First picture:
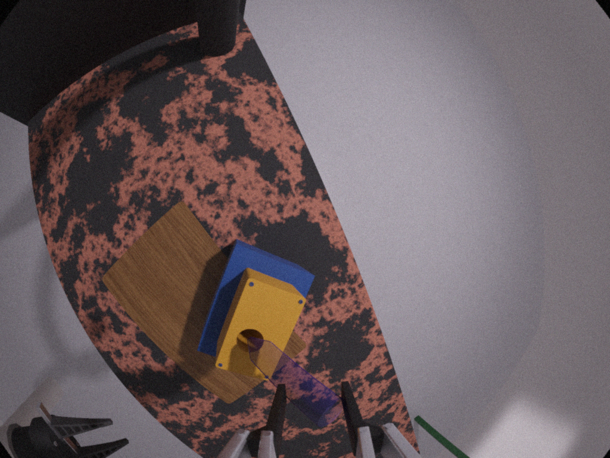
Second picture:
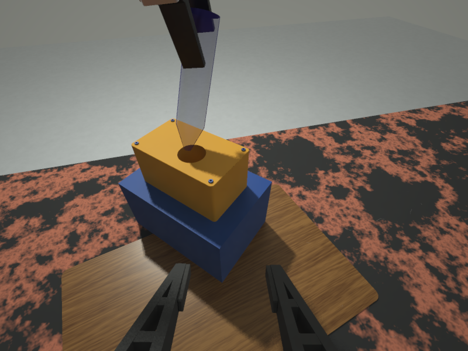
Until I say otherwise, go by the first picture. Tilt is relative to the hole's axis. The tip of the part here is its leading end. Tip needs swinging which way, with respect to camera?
Away from the camera.
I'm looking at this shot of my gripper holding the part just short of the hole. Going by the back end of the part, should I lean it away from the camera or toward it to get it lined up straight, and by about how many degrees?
Toward the camera, 9°
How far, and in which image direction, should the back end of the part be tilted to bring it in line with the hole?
23° to the left
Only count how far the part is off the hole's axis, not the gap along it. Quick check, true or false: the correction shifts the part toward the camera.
False
